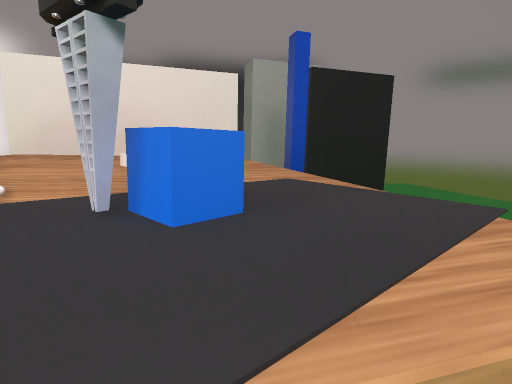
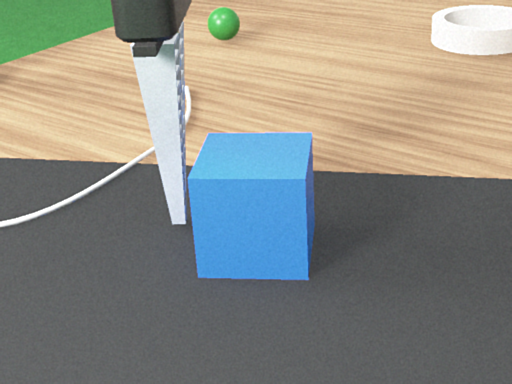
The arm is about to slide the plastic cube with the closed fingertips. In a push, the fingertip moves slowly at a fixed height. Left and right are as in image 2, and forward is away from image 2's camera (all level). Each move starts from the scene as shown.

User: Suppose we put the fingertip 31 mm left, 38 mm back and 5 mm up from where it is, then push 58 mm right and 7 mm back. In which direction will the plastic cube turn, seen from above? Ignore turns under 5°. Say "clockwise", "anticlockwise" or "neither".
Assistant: anticlockwise

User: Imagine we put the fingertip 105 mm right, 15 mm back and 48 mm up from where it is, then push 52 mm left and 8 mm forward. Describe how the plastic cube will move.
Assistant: It slides, and turns counterclockwise by about 30° (seen from above).

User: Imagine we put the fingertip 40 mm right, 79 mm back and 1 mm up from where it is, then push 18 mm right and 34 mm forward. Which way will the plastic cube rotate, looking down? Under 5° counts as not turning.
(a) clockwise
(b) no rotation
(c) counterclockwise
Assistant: c

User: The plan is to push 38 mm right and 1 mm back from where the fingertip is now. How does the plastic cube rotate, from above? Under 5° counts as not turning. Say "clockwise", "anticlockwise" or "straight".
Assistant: clockwise

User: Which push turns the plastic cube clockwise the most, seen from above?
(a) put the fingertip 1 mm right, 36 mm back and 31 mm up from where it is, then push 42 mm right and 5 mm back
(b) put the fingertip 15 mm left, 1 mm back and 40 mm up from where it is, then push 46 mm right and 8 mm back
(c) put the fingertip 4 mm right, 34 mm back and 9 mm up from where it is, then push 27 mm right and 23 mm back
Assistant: (b)

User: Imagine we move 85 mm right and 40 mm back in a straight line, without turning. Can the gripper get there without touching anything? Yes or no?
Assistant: No

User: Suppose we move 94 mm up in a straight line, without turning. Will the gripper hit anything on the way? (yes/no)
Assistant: no

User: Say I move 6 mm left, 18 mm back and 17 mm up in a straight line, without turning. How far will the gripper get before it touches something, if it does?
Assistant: All the way
